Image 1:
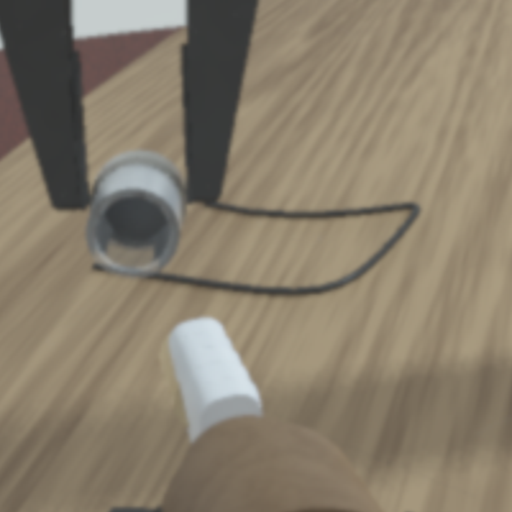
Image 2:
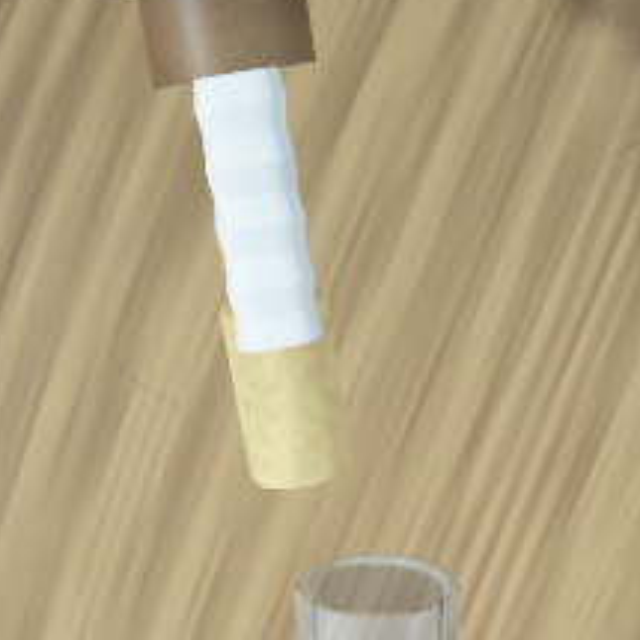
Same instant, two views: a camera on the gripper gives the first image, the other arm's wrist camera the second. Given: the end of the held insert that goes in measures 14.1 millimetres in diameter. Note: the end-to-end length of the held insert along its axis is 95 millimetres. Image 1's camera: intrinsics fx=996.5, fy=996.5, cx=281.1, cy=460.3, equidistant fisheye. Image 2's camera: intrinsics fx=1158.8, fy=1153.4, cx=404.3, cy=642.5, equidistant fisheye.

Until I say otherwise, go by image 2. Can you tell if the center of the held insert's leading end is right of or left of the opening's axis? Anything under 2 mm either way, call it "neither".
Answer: Left
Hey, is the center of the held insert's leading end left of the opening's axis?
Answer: Yes
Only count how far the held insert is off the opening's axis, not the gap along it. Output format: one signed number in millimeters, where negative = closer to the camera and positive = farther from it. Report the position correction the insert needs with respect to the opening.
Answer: -26.3
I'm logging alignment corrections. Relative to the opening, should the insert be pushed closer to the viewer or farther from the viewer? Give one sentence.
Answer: It should be pushed closer to the viewer.
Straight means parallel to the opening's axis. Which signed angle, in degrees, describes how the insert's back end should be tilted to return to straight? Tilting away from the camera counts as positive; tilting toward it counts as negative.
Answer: +2°
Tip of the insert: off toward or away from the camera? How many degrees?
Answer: Away, 2°
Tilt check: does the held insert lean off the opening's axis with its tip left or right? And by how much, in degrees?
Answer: 9 deg right
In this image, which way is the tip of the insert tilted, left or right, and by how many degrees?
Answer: Right, 9 degrees
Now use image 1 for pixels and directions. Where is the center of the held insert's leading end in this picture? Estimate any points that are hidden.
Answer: (191, 354)
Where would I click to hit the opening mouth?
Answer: (132, 233)
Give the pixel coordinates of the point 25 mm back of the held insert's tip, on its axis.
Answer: (211, 400)
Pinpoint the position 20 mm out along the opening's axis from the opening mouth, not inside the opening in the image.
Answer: (127, 263)
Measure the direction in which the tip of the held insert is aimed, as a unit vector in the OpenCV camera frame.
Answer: [-0.23, -0.45, 0.86]
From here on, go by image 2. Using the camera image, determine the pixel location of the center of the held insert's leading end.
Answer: (302, 470)
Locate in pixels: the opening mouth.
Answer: (378, 583)
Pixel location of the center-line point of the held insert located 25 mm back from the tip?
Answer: (271, 297)
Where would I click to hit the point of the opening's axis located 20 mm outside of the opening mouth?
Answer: (380, 422)
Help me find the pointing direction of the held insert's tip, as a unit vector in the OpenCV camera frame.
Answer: [0.13, 0.87, 0.48]
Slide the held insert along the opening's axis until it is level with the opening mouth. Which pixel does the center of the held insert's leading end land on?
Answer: (302, 509)
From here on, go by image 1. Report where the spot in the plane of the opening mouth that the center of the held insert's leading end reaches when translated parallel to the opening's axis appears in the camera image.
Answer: (191, 344)
